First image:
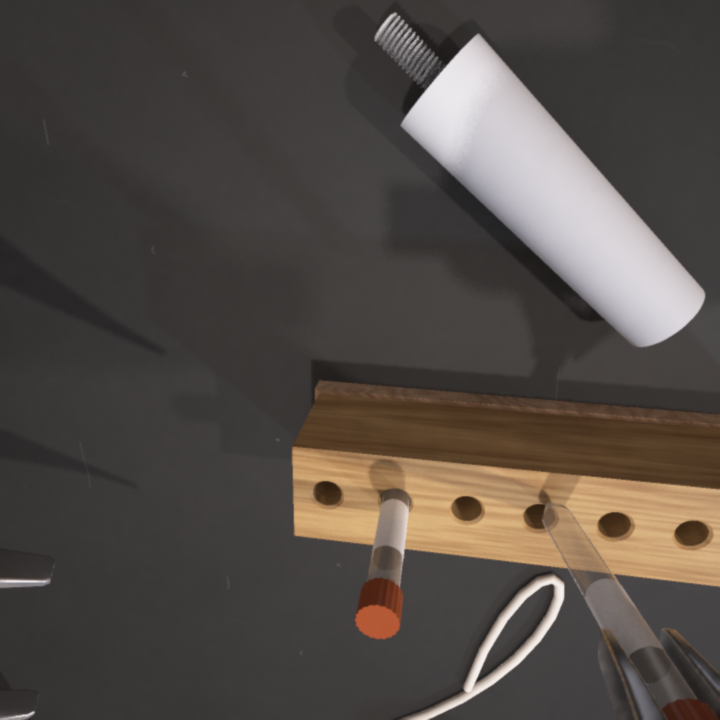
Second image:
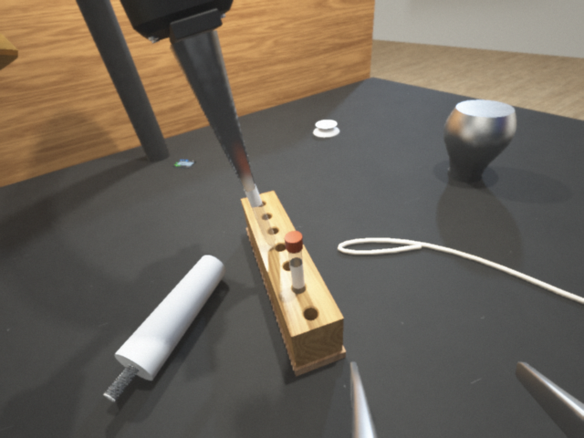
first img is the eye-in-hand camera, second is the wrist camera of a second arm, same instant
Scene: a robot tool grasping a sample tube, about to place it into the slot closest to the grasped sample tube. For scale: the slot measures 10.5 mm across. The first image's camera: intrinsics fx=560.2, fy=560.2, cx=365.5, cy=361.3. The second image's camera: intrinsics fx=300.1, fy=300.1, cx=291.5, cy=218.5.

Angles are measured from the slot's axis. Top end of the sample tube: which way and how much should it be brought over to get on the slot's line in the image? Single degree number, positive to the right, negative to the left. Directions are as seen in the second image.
10°
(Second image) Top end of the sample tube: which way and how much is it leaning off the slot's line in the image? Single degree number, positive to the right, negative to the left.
-10°
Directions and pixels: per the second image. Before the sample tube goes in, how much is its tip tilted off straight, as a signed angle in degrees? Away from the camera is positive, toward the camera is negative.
-5°
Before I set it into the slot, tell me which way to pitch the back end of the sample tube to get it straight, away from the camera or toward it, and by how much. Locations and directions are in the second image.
Toward the camera by 5°
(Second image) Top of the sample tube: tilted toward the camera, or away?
Away
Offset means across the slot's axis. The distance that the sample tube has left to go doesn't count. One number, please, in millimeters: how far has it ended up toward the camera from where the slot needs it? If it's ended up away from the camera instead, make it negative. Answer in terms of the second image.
-1.2 mm
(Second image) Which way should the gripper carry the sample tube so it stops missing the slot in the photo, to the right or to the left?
It should carry it to the right.
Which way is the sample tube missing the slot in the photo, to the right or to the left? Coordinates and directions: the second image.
It's missing it to the left.
